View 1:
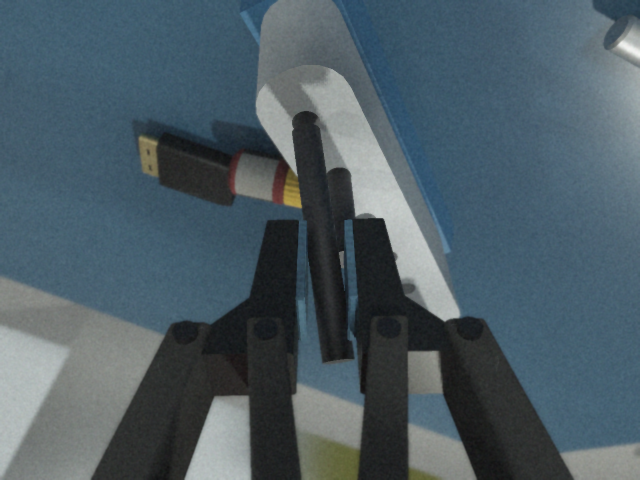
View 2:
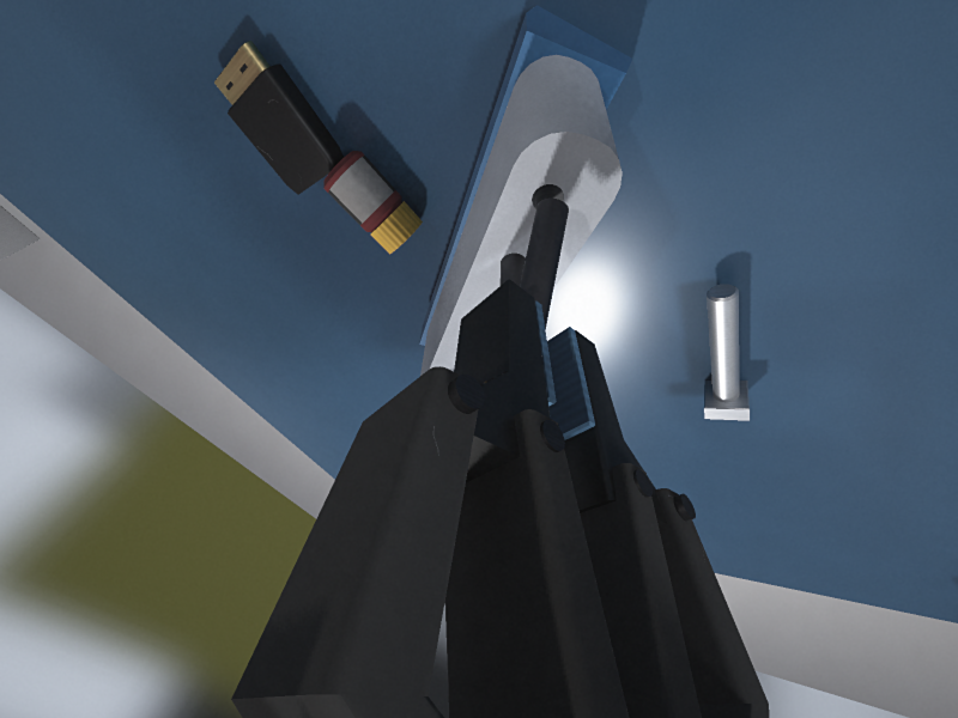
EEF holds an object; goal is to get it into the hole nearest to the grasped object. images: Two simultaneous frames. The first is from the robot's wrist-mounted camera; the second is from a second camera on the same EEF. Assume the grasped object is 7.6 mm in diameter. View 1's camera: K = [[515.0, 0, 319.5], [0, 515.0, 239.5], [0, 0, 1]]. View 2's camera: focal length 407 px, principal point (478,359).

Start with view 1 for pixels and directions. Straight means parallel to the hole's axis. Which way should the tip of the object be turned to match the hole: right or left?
Right
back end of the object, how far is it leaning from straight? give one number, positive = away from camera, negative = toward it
+21°
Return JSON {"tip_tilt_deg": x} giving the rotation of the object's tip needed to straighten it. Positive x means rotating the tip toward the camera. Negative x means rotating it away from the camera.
{"tip_tilt_deg": -21}
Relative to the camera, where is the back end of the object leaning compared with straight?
Away from the camera
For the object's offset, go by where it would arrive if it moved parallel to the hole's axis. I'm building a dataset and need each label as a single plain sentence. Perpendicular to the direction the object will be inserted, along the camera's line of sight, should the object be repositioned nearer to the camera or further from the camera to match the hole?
It should be repositioned further from the camera.
